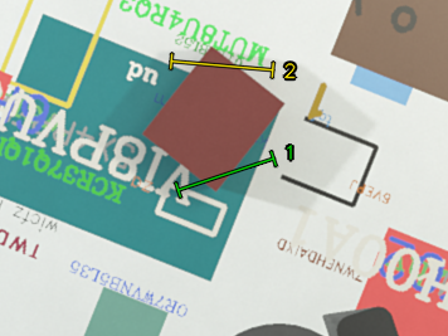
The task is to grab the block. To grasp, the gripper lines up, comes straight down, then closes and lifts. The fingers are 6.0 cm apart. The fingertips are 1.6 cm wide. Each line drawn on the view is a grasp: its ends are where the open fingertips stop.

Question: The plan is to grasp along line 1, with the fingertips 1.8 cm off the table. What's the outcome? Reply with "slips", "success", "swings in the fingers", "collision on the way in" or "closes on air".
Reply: slips
